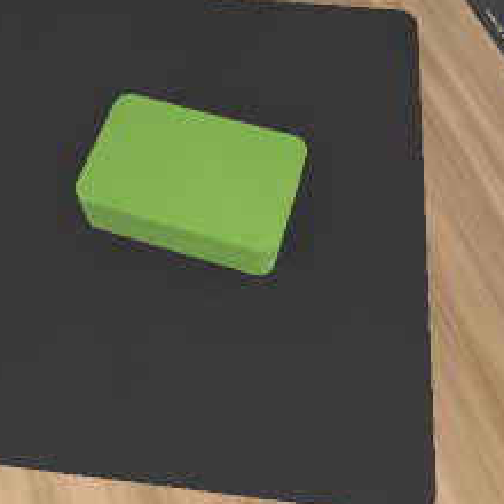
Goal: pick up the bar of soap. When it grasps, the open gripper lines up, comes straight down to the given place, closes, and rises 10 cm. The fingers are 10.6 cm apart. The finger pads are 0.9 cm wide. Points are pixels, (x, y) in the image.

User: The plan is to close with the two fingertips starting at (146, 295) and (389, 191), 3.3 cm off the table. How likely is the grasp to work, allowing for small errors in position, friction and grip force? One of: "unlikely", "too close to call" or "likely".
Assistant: unlikely
